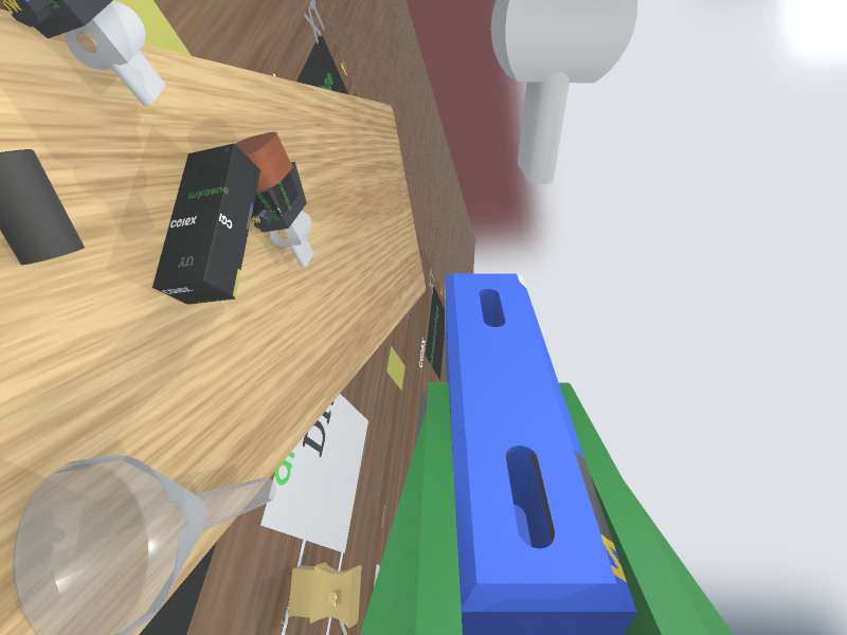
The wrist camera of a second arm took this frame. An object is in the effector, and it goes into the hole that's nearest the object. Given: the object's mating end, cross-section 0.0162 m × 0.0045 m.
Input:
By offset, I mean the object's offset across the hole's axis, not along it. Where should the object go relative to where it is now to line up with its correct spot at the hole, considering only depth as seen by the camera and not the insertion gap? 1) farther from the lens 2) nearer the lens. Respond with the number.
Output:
1

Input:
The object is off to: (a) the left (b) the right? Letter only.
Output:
b

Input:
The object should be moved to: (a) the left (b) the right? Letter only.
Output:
a
